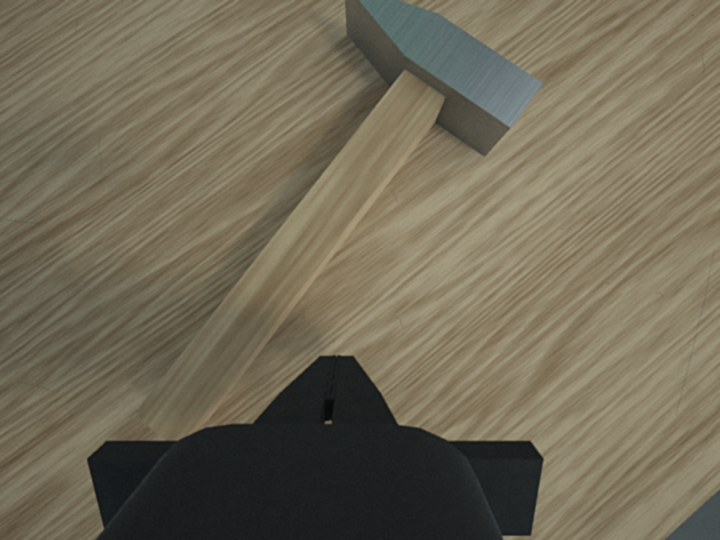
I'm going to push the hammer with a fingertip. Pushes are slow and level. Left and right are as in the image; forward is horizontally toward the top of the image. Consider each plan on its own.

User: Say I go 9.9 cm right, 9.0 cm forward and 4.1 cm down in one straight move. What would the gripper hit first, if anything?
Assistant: The table

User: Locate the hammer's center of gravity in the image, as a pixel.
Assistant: [427, 96]

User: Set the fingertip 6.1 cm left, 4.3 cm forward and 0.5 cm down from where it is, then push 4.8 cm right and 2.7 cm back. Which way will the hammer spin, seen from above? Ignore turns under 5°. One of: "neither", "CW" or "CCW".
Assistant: CCW

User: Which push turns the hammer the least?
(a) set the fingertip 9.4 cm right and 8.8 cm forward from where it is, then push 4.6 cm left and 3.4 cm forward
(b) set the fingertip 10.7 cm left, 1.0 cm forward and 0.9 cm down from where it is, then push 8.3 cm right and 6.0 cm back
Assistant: (a)
